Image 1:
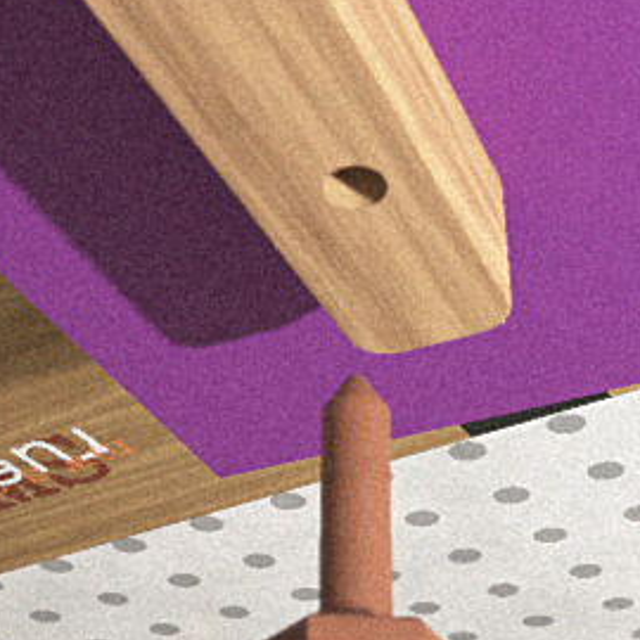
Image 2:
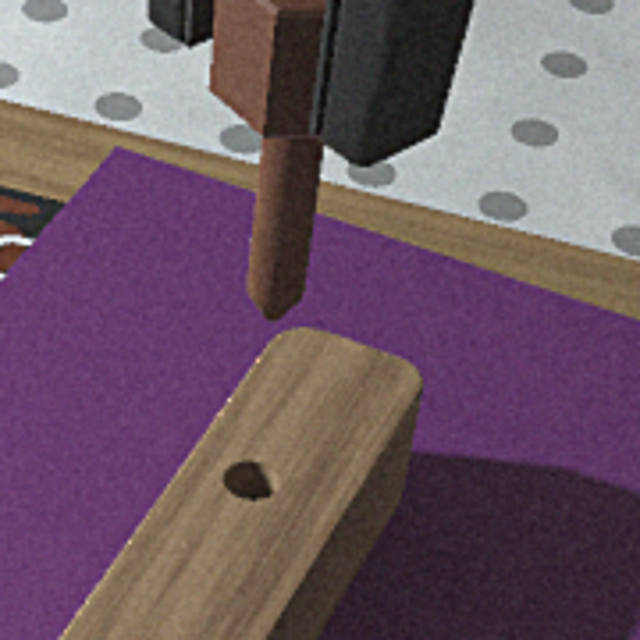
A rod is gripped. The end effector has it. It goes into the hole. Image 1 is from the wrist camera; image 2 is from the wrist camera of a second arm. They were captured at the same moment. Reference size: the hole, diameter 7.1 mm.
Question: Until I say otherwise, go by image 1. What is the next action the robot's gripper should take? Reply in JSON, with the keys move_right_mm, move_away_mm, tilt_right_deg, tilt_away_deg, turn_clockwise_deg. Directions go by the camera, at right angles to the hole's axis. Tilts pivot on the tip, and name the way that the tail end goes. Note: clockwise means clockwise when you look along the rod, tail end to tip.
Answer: {"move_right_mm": 0.0, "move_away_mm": -0.2, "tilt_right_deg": 0, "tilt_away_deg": 0, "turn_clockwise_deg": 0}
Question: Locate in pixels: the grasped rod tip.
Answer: [355, 378]
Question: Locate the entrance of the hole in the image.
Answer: [355, 187]
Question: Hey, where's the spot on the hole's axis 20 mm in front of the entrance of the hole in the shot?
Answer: [355, 339]
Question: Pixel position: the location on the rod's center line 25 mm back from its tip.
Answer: [355, 618]
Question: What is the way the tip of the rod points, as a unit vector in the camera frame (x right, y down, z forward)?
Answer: [0.00, -0.82, 0.57]
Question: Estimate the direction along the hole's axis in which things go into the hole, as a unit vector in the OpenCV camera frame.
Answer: [0.00, -0.82, 0.57]
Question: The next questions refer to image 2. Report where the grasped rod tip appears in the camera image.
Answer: [272, 317]
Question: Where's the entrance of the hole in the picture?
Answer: [251, 480]
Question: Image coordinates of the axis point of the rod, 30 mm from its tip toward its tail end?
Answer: [301, 76]
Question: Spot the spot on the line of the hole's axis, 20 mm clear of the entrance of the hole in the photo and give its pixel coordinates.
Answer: [266, 350]
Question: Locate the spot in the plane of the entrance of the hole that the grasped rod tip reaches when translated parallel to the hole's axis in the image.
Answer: [252, 479]
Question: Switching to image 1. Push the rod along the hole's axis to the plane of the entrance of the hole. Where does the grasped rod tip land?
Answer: [355, 189]
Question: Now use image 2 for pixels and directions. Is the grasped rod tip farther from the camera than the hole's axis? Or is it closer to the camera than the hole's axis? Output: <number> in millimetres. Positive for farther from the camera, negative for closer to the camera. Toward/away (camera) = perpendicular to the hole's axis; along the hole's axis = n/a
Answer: 0
